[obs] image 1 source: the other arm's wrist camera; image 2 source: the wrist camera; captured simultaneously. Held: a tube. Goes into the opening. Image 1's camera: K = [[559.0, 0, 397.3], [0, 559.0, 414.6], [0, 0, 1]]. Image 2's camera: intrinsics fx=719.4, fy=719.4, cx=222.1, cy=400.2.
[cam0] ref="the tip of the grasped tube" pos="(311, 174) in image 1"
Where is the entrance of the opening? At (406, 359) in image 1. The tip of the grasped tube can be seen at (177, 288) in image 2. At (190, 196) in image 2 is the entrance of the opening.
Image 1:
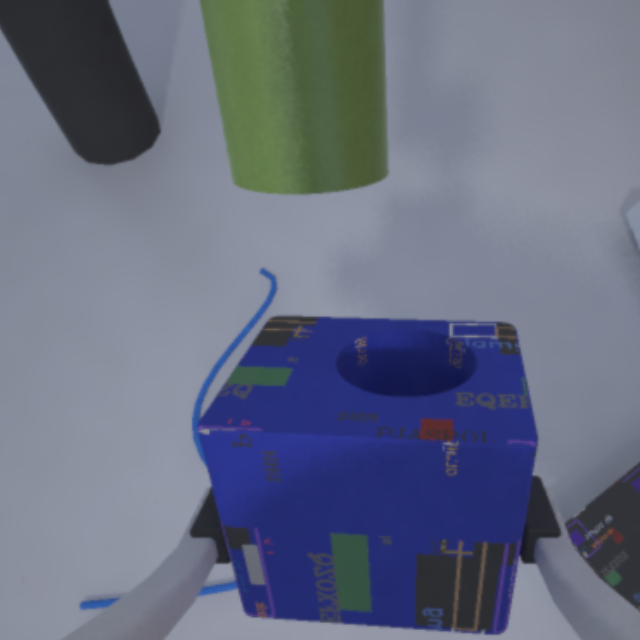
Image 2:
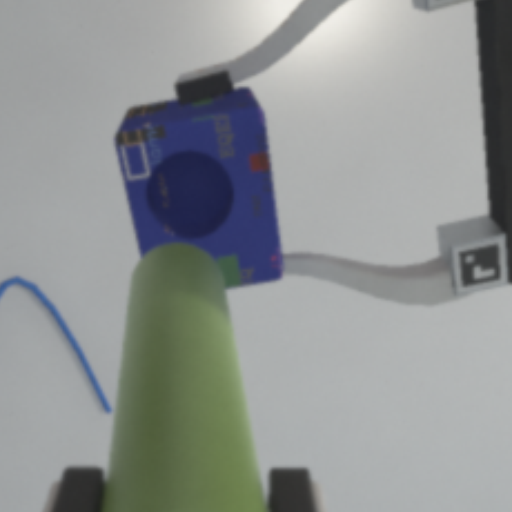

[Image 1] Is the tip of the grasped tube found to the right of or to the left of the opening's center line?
left
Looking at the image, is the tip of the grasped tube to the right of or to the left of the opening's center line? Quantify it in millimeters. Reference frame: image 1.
14.1 mm left
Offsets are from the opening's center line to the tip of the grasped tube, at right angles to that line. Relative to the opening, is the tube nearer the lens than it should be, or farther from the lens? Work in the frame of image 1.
Farther
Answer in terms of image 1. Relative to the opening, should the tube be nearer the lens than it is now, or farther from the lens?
Nearer
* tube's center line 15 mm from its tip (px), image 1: (299, 60)
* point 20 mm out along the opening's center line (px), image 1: (406, 243)
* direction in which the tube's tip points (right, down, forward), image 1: [0.02, 0.82, 0.58]
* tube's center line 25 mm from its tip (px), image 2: (178, 330)
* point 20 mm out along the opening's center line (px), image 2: (189, 216)
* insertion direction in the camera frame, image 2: [-0.04, -0.50, 0.86]
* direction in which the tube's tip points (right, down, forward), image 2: [-0.07, -0.51, 0.86]
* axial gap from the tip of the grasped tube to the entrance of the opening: 28.6 mm
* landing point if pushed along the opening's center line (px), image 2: (179, 252)
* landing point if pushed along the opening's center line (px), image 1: (326, 341)
